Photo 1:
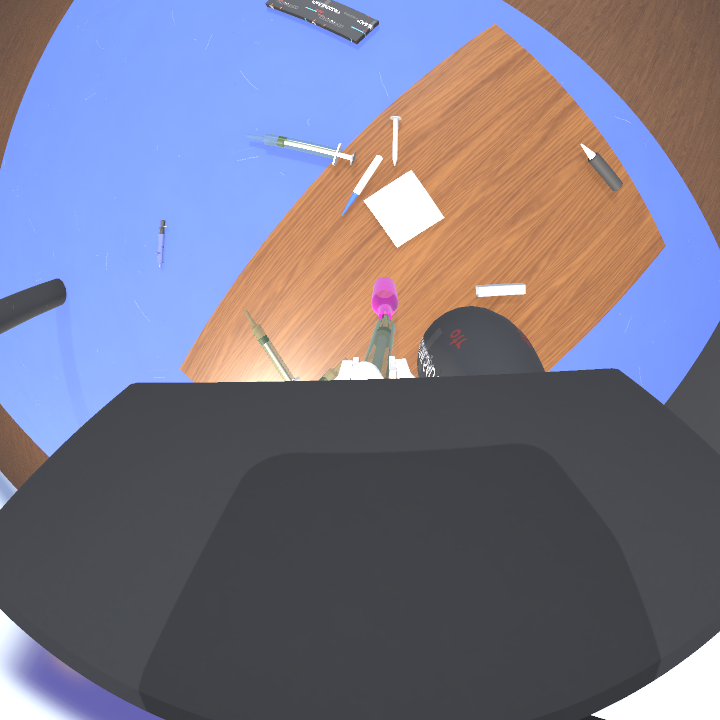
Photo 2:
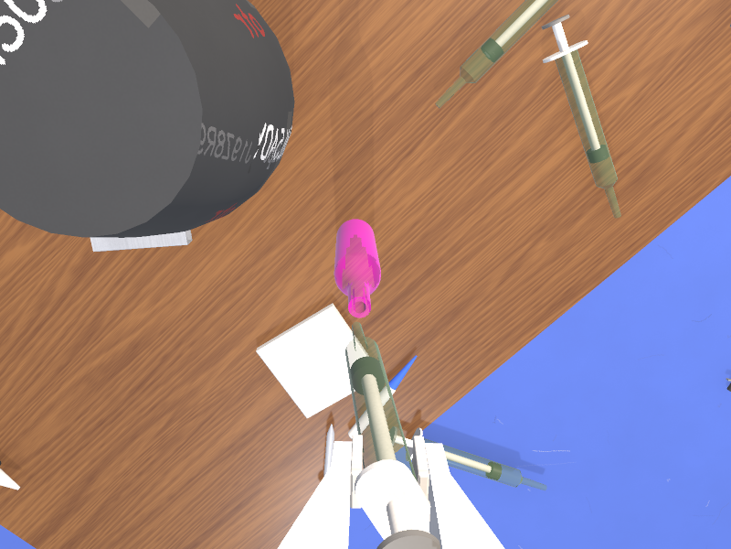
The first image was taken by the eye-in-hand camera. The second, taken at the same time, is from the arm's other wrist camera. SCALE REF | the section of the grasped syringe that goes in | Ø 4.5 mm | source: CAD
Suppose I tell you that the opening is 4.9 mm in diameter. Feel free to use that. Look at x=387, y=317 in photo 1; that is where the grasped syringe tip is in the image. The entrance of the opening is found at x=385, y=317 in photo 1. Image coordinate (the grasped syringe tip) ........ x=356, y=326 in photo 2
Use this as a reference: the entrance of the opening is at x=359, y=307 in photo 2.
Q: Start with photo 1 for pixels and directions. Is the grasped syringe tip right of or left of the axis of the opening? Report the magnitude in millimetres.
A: Right, 1.4 mm
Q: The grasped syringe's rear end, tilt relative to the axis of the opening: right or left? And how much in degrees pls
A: Left, 4°
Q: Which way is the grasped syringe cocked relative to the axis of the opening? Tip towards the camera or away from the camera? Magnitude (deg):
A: 0°
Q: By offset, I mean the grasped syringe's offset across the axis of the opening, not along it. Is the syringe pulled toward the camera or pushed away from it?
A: pulled
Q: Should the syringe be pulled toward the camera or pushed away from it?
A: pushed
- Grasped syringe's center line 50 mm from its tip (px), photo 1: x=381, y=346
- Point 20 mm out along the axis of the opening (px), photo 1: x=385, y=326
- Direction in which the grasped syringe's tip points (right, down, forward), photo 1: [0.14, -0.40, 0.90]
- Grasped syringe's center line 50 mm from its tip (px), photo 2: x=372, y=397
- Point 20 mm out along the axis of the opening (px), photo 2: x=360, y=328
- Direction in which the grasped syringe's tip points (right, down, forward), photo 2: [-0.11, -0.31, 0.95]
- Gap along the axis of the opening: 10.9 mm
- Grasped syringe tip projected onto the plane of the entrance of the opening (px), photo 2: x=355, y=314
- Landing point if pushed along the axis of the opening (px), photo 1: x=387, y=312
